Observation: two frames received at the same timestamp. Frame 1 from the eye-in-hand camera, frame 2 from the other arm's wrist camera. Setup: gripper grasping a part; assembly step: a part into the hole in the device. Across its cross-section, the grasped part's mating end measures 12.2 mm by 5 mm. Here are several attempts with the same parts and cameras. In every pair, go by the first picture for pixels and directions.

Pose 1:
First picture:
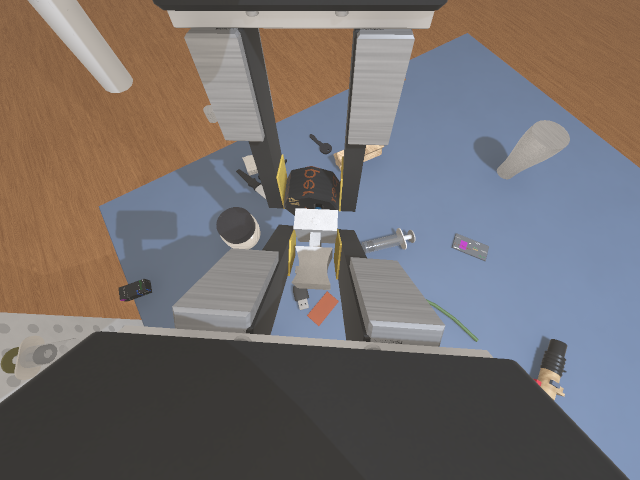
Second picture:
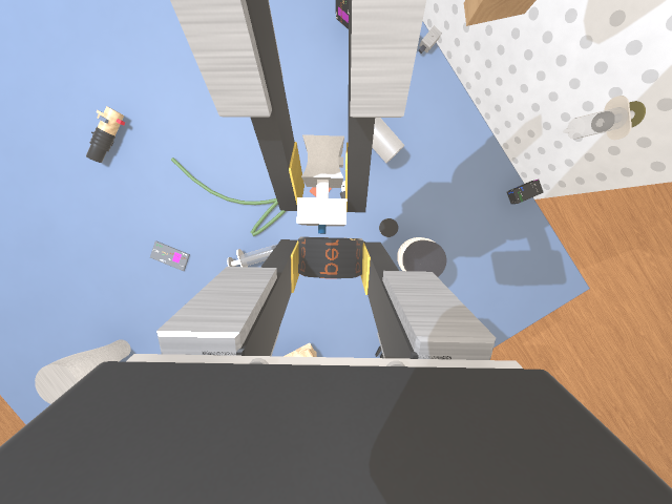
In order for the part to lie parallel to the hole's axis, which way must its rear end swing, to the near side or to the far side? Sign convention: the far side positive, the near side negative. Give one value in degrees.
0
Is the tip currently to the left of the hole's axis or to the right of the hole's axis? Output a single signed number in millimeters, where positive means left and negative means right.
0.1
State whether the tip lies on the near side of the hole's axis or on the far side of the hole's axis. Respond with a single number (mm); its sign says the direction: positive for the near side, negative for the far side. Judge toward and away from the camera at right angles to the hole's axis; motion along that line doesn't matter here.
0.1
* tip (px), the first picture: [318, 210]
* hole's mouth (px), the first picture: [318, 207]
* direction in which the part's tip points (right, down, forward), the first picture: [0.07, -0.95, 0.30]
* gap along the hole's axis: 2.3 mm

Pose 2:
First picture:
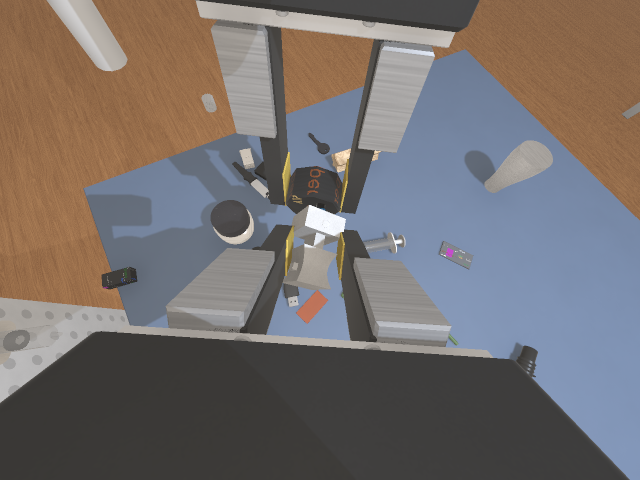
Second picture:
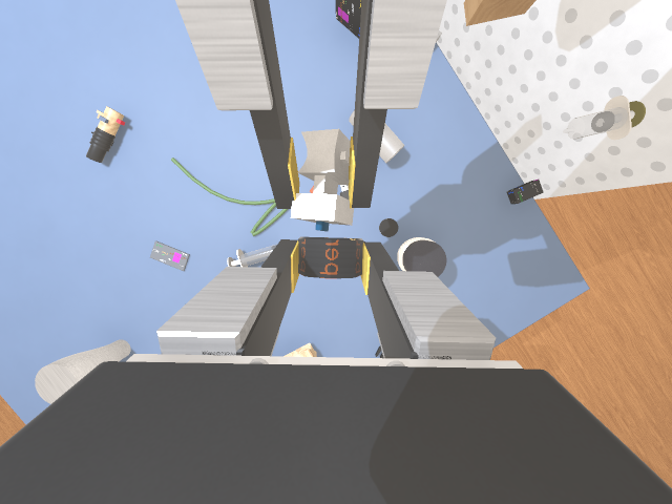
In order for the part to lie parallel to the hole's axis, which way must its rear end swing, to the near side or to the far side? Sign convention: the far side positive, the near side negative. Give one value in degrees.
0
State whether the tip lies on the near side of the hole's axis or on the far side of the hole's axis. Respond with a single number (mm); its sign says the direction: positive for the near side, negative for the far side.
3.0
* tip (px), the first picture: [320, 210]
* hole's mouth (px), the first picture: [320, 207]
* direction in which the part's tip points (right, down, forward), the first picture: [0.19, -0.94, 0.29]
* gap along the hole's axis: 4.2 mm

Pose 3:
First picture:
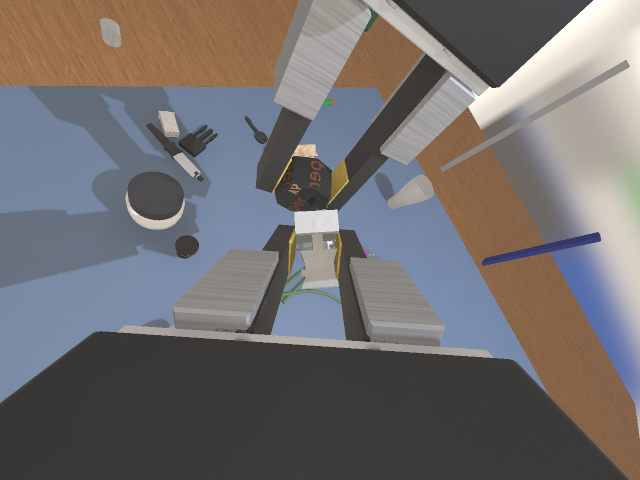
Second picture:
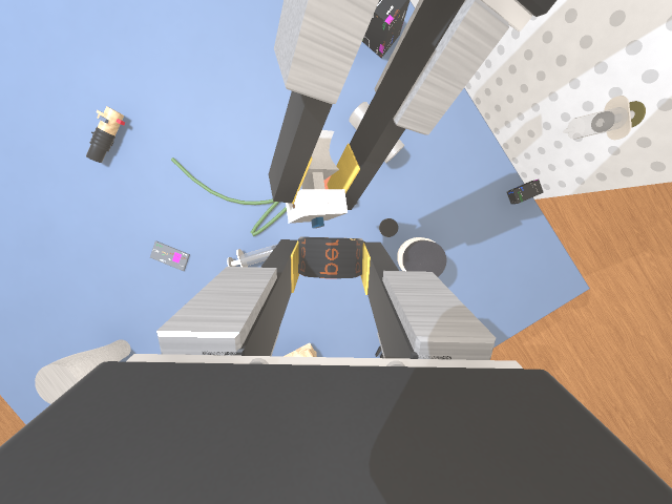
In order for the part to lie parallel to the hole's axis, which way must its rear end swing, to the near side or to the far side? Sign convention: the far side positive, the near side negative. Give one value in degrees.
-7
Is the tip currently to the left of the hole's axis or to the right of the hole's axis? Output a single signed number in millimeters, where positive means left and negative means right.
-2.3
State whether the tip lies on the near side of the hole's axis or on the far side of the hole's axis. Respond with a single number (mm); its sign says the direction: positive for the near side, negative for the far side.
-1.1
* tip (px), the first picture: [314, 210]
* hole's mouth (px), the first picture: [312, 201]
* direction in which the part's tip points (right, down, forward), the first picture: [-0.07, -0.97, 0.21]
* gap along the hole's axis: 6.5 mm

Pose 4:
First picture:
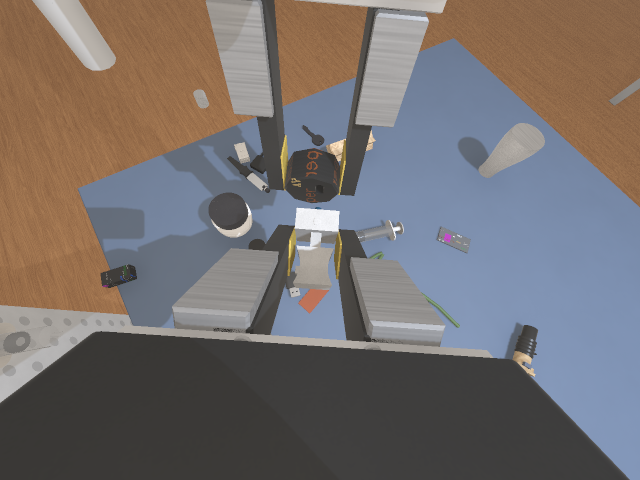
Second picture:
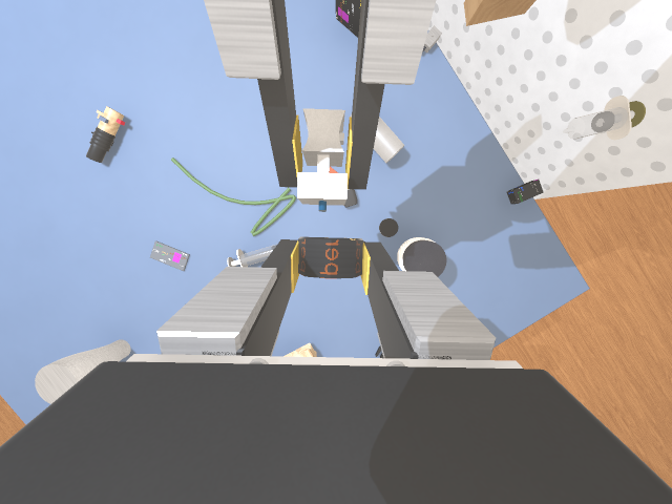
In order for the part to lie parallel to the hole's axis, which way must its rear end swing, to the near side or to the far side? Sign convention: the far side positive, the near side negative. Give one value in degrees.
0
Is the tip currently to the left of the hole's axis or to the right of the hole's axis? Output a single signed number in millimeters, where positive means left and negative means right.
0.0
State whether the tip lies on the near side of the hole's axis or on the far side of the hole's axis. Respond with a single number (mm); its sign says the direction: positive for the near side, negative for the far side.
0.0
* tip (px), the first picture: [318, 210]
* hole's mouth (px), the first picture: [319, 189]
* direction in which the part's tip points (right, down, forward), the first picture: [0.07, -0.95, 0.29]
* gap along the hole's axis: 16.9 mm

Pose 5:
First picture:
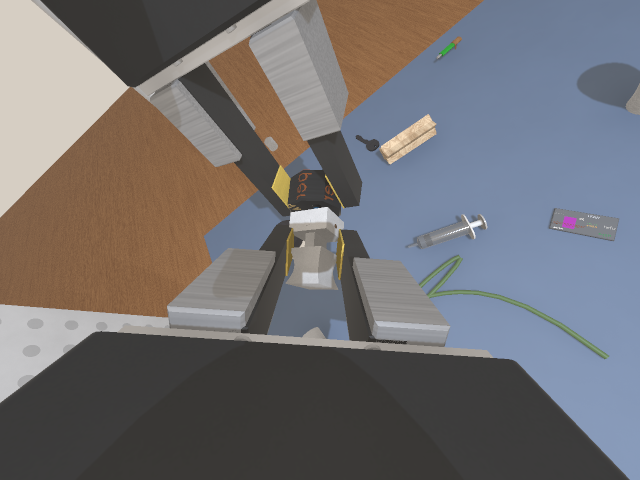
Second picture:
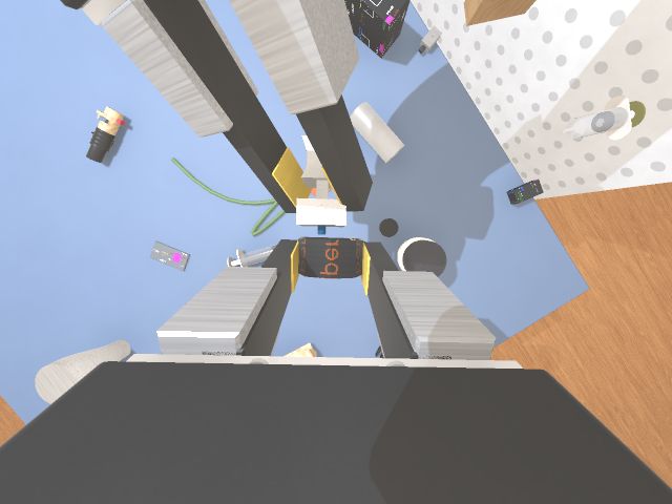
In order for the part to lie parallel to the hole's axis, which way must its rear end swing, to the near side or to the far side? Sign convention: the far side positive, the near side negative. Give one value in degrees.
0
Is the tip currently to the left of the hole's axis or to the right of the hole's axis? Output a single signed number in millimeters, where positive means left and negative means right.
0.1
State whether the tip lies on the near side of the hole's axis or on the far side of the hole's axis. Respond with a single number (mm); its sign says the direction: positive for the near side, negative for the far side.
0.5
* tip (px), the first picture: [318, 210]
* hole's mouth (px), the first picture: [319, 208]
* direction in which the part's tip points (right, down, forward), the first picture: [0.07, -0.95, 0.29]
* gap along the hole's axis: 1.8 mm

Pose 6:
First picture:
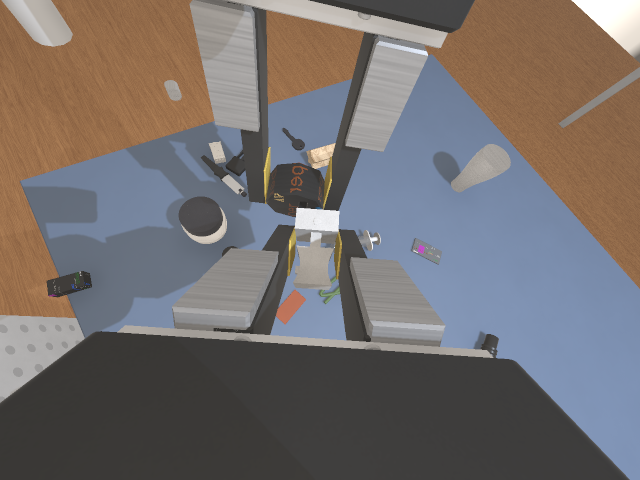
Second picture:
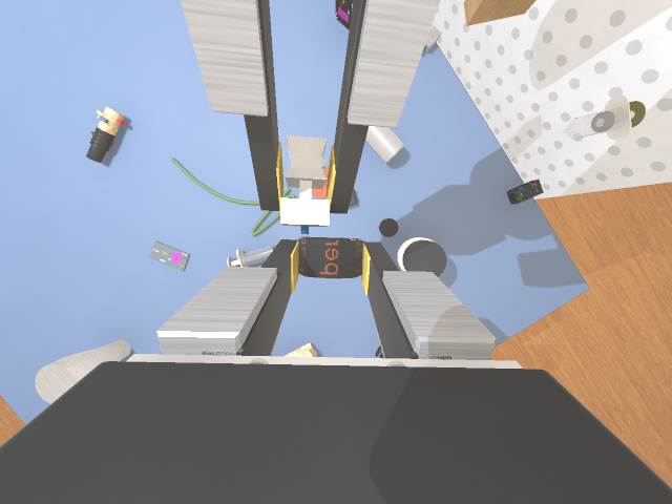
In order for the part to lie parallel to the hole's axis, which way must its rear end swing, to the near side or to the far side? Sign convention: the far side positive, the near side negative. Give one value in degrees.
0
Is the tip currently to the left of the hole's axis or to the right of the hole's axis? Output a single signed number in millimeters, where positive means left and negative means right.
-11.2
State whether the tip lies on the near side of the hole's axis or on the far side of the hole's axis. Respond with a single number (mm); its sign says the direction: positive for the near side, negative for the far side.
-2.1
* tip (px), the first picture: [318, 210]
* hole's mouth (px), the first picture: [303, 205]
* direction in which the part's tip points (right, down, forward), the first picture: [0.07, -0.95, 0.29]
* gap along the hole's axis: 1.7 mm
